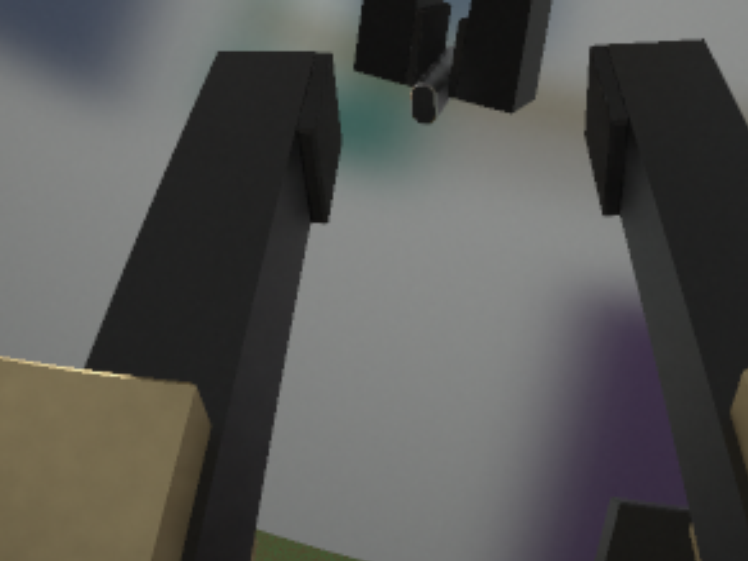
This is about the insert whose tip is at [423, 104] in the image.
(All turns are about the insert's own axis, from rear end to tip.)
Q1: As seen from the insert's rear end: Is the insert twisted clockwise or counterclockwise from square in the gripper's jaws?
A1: Clockwise
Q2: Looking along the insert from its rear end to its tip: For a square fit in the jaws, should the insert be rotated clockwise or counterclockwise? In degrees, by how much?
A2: Counterclockwise, 7 degrees
